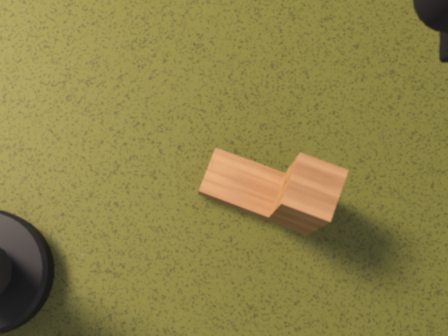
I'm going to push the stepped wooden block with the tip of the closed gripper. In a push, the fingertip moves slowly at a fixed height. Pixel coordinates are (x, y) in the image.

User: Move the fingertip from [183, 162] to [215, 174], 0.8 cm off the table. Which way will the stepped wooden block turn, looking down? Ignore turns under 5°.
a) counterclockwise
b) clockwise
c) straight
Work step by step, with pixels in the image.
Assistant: In the image, it goes mostly right.
The center of mass is at [287, 193]. Projected to the push's height, it's at [282, 198].
The push's line passes through the center of mass.
Pushing right, through the center of mass, slides it with almost no turn.
Answer: c
